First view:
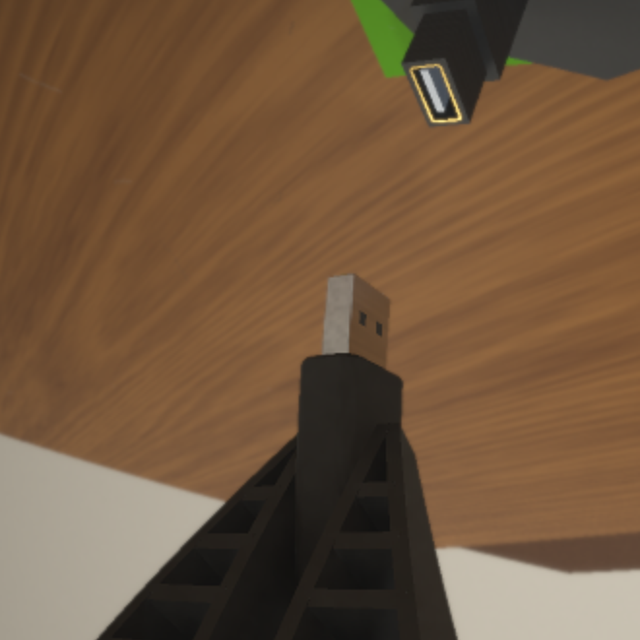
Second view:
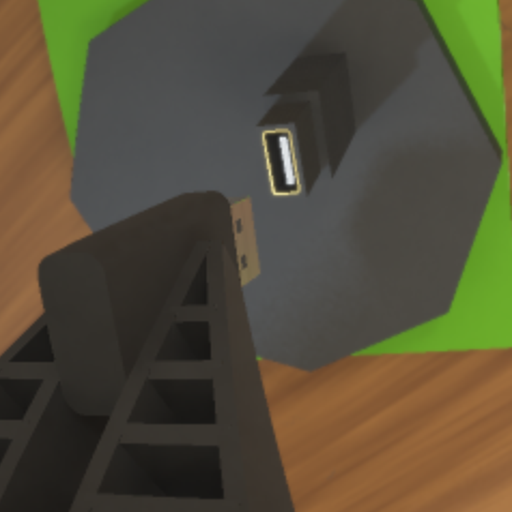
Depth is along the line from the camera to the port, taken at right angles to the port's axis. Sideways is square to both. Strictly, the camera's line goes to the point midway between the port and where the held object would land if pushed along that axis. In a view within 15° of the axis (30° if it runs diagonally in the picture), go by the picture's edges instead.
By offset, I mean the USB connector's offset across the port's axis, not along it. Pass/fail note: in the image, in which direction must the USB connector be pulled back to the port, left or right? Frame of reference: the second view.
Left

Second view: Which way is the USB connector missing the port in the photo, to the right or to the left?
It's missing it to the right.

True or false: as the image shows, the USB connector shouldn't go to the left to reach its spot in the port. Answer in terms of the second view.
False

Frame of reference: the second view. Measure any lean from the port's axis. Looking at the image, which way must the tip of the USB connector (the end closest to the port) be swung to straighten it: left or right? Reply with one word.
left

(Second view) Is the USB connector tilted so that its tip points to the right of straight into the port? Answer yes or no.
yes

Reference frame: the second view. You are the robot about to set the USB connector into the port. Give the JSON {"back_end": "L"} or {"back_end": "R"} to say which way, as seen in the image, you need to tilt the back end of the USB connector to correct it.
{"back_end": "R"}

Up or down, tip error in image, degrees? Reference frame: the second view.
Down 14°

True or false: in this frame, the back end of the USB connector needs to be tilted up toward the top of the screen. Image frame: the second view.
False

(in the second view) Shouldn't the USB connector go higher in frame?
No
